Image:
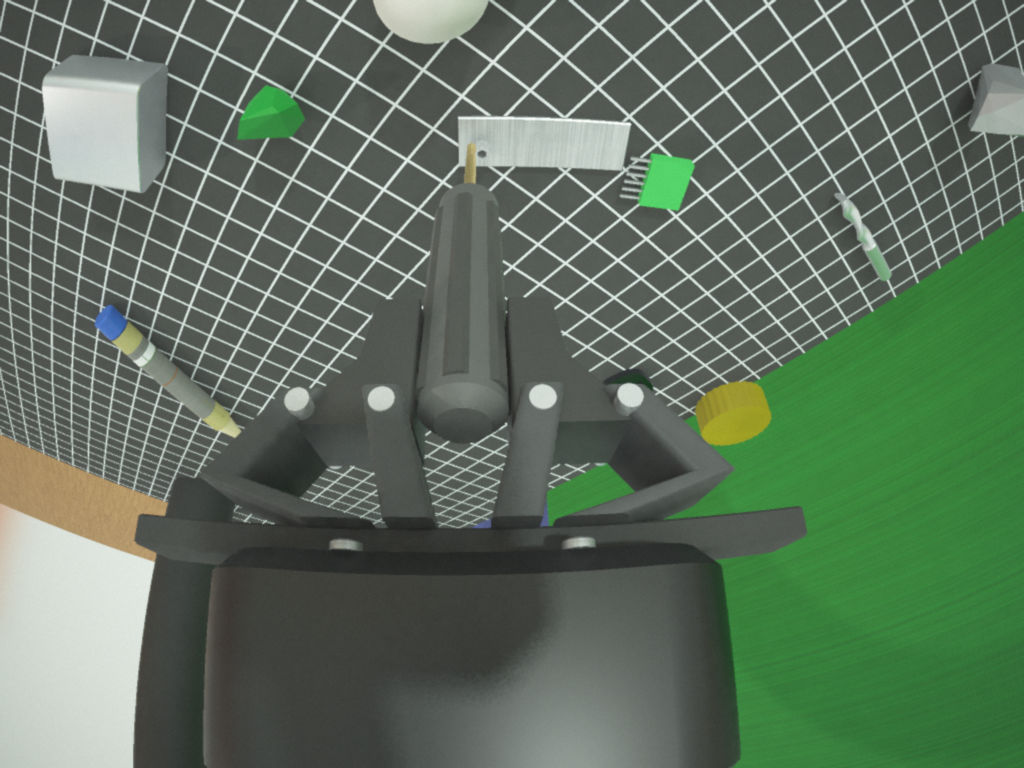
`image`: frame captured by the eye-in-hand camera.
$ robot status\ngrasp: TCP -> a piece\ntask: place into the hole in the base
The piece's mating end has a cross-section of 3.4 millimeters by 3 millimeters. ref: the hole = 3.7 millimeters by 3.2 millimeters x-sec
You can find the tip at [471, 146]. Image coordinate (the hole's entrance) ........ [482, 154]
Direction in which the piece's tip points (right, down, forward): [-0.05, -0.75, 0.66]
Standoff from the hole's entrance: 4 mm
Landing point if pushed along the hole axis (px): [471, 141]
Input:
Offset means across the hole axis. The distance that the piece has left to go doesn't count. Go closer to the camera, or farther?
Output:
Farther.
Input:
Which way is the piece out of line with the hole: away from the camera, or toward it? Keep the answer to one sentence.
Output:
It is out of line toward the camera.
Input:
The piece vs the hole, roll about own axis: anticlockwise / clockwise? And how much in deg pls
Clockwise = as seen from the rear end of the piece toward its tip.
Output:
Unclear from this view: probably between 25° clockwise and 4° anticlockwise. I'd look again from closer, or from another side.
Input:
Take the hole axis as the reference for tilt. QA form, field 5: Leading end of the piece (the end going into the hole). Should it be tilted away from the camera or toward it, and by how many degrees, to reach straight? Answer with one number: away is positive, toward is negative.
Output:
-5°
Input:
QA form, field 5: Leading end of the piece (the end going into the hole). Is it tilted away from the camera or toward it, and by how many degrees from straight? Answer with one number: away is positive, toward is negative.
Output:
5°
